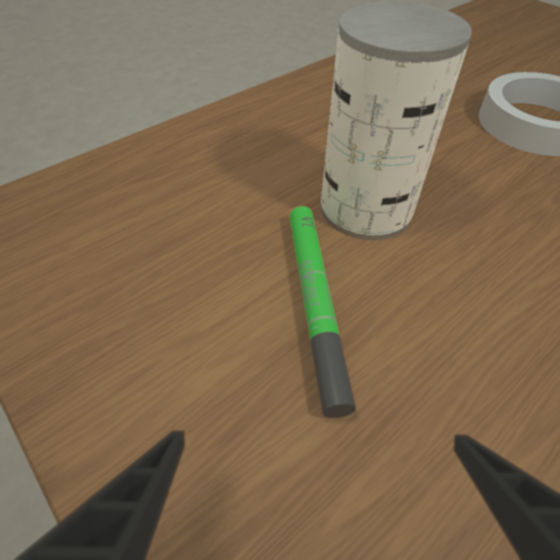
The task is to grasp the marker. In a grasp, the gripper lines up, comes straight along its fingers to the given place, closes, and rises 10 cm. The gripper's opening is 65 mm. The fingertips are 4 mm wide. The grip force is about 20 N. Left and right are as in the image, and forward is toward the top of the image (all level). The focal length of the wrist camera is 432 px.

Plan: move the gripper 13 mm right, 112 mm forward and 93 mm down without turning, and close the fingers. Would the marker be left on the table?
No.
